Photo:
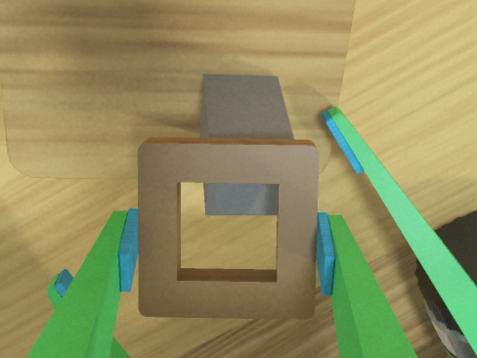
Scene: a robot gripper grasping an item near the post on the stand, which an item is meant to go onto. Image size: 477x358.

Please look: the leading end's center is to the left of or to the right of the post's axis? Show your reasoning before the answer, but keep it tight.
Leading end at (228, 222), post at (250, 187)
Gap along the axis ≈ 10.3 mm
Pushed straight on, it lands at (225, 196)
Its miss has a component of 26.1 px to the left
Scale that way ≈ 4.04 px/mm
Offset = 26.1 / 4.04 = 6.5 mm
=> left
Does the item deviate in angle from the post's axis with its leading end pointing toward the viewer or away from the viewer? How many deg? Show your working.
If it were straight, the item would be seen about 39° from end-on
It's seen about 15° from end-on
Its tail end leans 39 - 15 = 24° toward the viewer, so its leading end points away from the viewer
=> 24° away
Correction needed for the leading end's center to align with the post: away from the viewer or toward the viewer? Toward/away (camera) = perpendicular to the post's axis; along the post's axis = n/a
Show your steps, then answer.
Leading end at (228, 222), post at (250, 187)
Gap along the axis ≈ 10.3 mm
Pushed straight on, it lands at (225, 196)
Its miss has a component of 5.4 px away from the viewer
Scale that way ≈ 3.23 px/mm
Offset = 5.4 / 3.23 = 1.7 mm
=> toward
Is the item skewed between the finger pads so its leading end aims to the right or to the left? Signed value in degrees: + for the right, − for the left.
+2
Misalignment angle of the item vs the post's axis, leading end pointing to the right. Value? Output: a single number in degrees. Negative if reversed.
+3
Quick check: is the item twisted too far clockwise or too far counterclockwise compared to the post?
counterclockwise
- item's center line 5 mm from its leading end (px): (228, 227)
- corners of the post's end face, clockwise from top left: (218, 158), (288, 159), (281, 214), (214, 214)
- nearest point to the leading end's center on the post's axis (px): (255, 213)
